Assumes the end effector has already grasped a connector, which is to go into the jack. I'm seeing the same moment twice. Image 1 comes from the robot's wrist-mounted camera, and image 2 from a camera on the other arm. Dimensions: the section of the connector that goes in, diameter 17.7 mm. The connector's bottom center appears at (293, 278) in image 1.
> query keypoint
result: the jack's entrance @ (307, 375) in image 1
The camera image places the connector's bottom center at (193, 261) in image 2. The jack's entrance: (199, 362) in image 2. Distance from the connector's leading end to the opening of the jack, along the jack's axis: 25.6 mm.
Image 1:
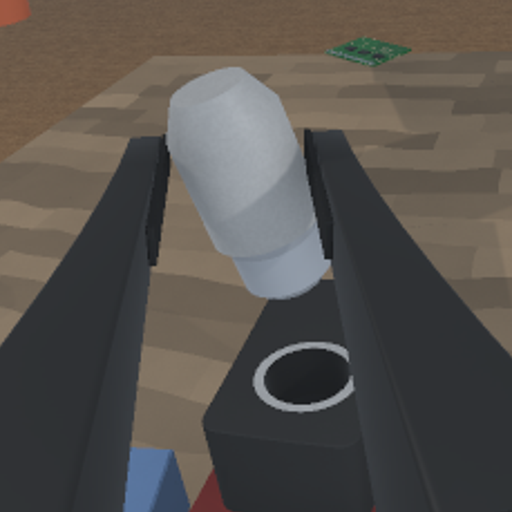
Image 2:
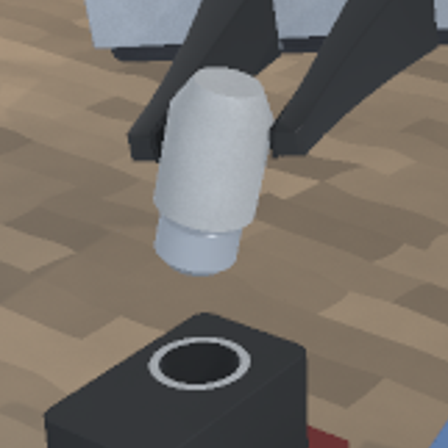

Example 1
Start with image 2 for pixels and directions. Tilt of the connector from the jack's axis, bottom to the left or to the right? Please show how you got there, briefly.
Bottom at (193, 261)
30 mm back along its center line: (217, 138)
If it were straight, that would be at (186, 132)
The difference has a component of 30.7 px to the right
At about 4.86 px/mm, that's 30.7 / 4.86 = 6.3 mm
Its tail end leans asin(6.3 / 30) = 12° that way, so its bottom points to the left
Answer: left
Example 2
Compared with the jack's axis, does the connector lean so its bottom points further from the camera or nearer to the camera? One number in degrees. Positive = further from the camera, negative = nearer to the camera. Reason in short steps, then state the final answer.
If it were straight, the connector would be seen about 63° from end-on
It's seen about 59° from end-on
Its tail end leans 63 - 59 = 4° nearer to the camera, so its bottom points further from the camera
Answer: 4
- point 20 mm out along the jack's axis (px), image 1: (295, 301)
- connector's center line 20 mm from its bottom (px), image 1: (255, 195)
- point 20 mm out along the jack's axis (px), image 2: (195, 284)
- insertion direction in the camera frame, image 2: [0.01, 0.90, 0.43]
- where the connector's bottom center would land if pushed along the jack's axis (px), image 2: (199, 362)
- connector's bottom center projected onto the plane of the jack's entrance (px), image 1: (308, 375)
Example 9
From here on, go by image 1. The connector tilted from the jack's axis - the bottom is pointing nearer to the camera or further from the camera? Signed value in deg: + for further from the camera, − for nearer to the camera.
0
